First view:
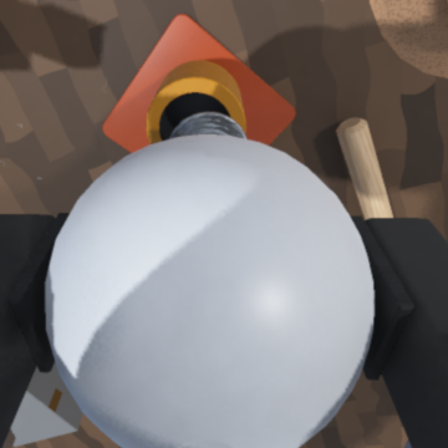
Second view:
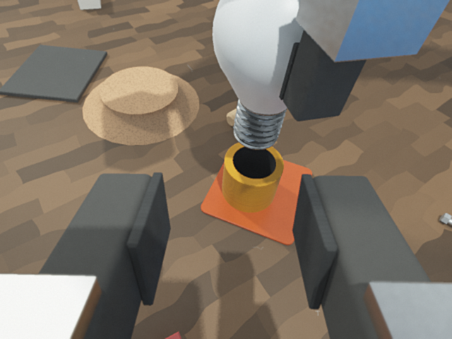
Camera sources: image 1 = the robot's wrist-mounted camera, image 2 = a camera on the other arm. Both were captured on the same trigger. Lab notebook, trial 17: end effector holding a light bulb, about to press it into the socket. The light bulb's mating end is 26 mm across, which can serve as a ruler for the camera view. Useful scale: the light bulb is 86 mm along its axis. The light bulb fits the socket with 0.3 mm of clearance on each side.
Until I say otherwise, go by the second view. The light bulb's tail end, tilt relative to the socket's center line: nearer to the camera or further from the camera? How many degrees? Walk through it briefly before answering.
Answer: Leading end at (255, 134)
50 mm back along its center line: (273, 53)
If it were straight, that would be at (271, 54)
The difference has a component of 1.8 px further from the camera
At about 1.2 px/mm, that's 1.8 / 1.2 = 1.5 mm
Its tail end leans asin(1.5 / 50) = 2° that way, so its leading end points nearer to the camera
Answer: 2° further
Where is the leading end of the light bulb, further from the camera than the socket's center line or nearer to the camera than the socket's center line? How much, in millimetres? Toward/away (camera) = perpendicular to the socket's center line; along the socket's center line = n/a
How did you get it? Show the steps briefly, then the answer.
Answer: The second view: leading end at (255, 134), socket at (254, 161)
The first view: leading end at (208, 148), socket at (195, 129)
Let g be the gap along the axis, d the offset away from the second view's camera, and s the offset to the right in the second view
s ≈ -2.7 mm
In the second view it looks 15.0 mm out along the axis: 0.65 g + 0.76 d + 0.01 s = 15.0
In the first view it looks 4.9 mm across the axis (right is positive): 0.94 d - 0.35 s = 4.9
Solving: g = 18.2 mm, d = 4.2 mm
Answer: 4.2 mm further
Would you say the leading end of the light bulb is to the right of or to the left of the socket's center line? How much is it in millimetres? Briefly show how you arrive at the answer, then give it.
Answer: Leading end at (255, 134), socket at (254, 161)
Gap along the axis ≈ 18.1 mm
Pushed straight in, it lands at (251, 155)
Its miss has a component of 4.4 px to the left
Scale that way ≈ 1.64 px/mm
Offset = 4.4 / 1.64 = 2.7 mm
Answer: 2.7 mm left
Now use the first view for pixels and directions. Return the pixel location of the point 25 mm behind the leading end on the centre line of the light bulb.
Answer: (208, 190)
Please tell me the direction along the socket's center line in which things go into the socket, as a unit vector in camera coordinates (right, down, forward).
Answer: [0.05, -0.53, 0.85]
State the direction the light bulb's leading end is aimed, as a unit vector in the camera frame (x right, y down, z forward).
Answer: [0.03, -0.56, 0.83]
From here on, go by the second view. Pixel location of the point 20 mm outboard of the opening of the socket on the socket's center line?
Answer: (259, 138)
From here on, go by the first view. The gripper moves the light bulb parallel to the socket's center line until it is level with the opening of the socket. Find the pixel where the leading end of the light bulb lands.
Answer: (209, 128)
